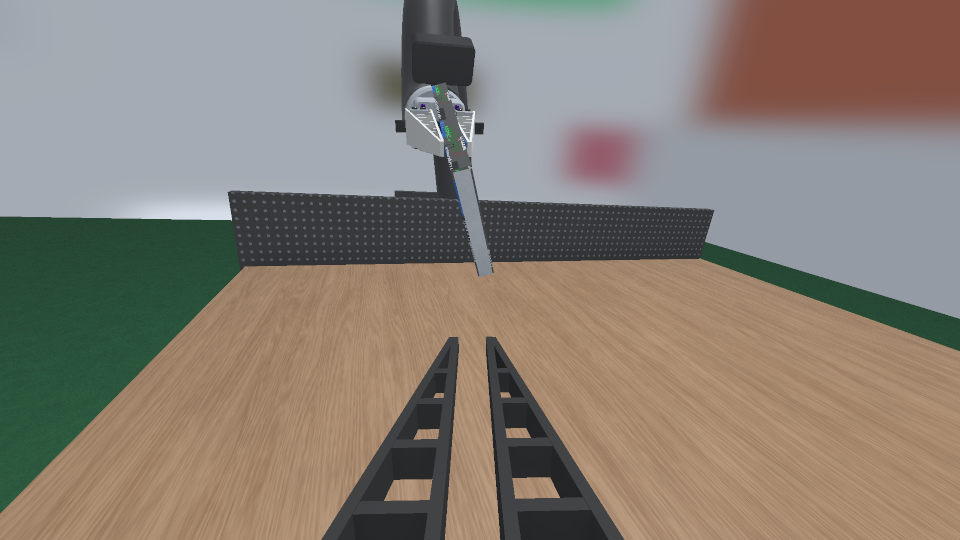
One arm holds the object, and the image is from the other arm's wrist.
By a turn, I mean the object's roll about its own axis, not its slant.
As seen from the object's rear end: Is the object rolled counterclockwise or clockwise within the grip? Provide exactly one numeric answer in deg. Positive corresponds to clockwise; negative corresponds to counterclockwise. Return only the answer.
16

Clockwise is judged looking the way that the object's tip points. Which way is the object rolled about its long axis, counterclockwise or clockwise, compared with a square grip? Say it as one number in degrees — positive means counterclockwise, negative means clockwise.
-16

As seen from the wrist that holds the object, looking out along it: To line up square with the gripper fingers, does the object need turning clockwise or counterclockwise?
counterclockwise
